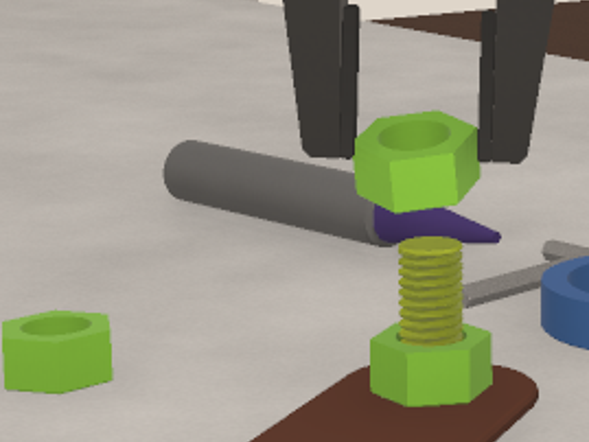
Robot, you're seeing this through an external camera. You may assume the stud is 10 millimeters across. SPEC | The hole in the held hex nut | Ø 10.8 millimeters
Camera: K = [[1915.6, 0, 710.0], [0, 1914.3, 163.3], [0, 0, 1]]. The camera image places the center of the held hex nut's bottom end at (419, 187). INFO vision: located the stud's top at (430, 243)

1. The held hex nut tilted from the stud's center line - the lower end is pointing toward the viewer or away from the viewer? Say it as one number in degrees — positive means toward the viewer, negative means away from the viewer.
-13
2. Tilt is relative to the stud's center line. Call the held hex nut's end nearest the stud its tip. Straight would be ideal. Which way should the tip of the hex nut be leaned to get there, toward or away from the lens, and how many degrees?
Toward the lens, 13°
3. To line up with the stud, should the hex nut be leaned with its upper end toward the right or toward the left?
Its upper end should be leaned toward the right.
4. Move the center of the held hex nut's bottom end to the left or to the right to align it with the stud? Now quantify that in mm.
right, 1.5 mm
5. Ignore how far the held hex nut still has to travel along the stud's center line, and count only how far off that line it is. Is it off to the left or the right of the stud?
left
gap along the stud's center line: 8.9 mm
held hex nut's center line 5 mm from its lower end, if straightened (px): (419, 154)
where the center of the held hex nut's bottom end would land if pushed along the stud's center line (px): (420, 244)
